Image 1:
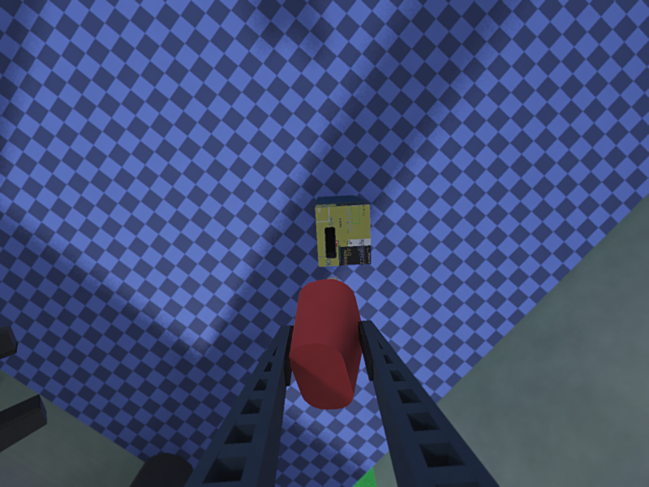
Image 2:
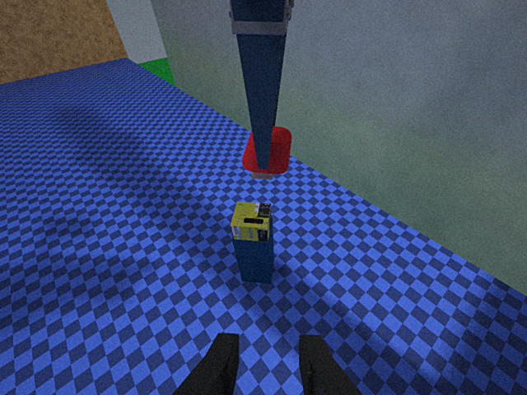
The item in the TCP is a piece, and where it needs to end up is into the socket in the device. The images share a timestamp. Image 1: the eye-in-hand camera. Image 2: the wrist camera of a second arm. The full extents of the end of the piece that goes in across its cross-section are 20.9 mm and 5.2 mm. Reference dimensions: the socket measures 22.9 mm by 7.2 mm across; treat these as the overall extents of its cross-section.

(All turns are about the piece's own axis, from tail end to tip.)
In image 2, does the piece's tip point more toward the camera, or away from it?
Away
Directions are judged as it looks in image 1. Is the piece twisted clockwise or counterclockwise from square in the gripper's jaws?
Counterclockwise
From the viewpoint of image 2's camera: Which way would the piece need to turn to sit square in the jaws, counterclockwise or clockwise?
Clockwise
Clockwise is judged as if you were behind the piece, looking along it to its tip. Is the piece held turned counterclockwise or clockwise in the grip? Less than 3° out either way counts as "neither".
Counterclockwise
